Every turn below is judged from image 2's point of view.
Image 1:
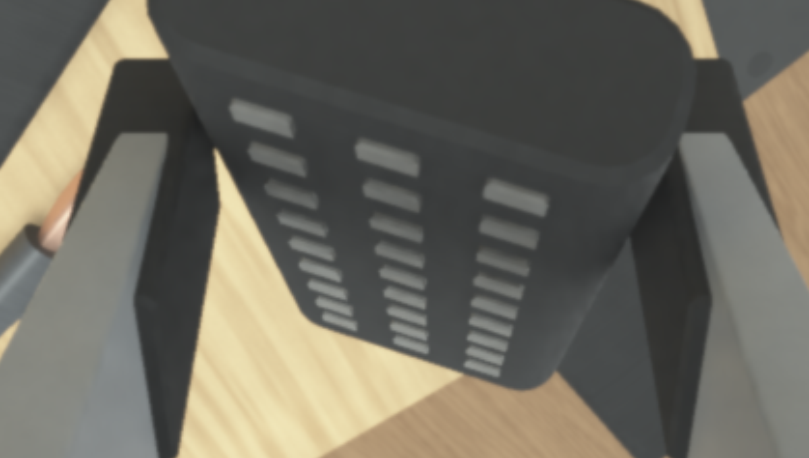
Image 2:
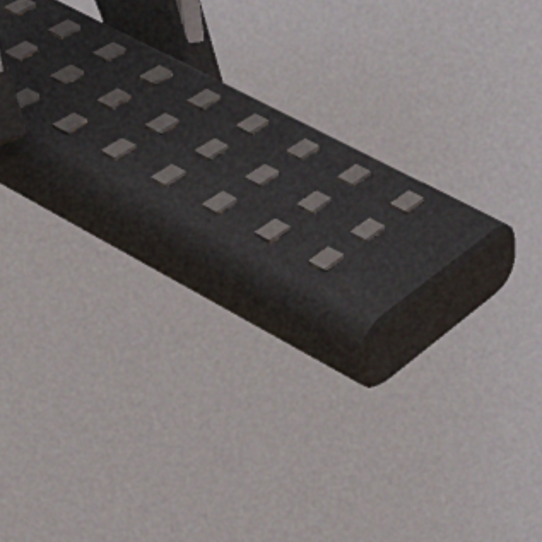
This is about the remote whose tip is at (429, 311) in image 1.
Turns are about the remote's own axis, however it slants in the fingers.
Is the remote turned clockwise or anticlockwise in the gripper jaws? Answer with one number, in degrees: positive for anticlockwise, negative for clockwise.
18
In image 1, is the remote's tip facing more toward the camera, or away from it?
away
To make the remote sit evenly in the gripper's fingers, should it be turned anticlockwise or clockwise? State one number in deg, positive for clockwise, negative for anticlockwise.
18
